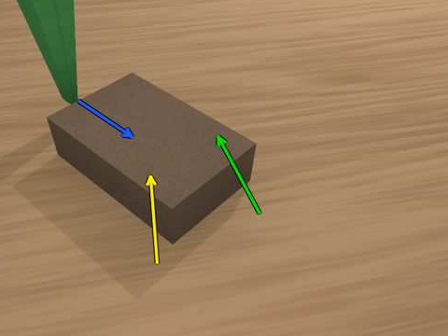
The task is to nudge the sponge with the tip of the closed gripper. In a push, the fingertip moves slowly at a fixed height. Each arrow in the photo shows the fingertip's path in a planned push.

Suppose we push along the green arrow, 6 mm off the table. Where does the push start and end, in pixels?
From [259, 212] to [218, 137]

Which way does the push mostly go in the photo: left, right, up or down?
up

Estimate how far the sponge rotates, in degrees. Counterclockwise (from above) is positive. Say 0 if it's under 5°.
33
